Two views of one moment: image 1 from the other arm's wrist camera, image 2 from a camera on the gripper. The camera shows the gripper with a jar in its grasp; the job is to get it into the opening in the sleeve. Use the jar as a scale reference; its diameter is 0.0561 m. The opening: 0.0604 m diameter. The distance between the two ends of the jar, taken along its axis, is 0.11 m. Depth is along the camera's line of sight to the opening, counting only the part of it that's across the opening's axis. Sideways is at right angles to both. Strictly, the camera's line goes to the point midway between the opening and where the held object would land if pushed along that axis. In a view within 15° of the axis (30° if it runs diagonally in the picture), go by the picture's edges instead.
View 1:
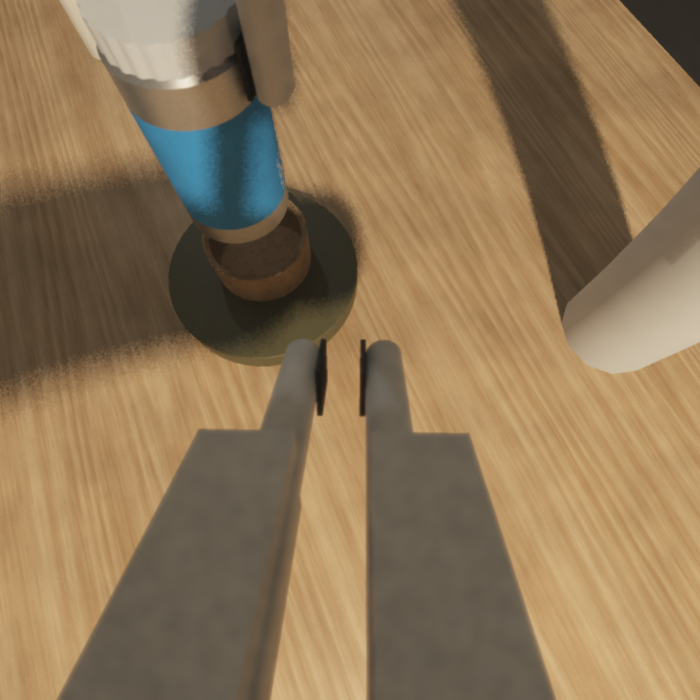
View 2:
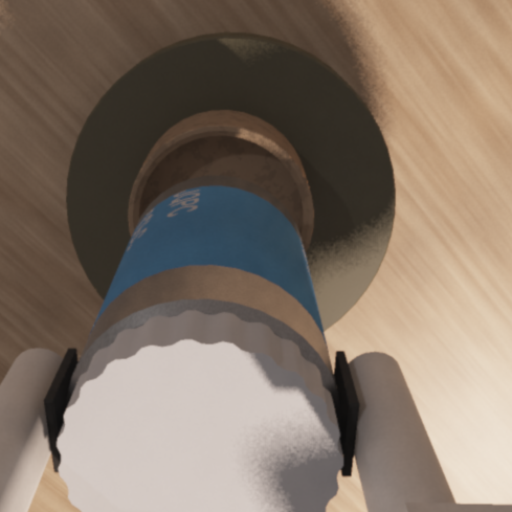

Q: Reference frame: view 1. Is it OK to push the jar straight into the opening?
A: Not yet. Shift the jar 0.002 m right. Then slide it straight in.
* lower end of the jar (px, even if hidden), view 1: [239, 203]
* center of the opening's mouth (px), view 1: [254, 233]
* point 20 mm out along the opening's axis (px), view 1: [247, 214]
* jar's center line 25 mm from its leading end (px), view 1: [228, 171]
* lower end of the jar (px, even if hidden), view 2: [216, 260]
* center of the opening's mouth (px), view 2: [220, 222]
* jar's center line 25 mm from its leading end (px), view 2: [214, 290]
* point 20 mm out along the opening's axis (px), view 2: [218, 240]
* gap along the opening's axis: 0.034 m
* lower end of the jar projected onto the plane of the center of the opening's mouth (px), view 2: [220, 227]
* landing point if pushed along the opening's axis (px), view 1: [252, 236]
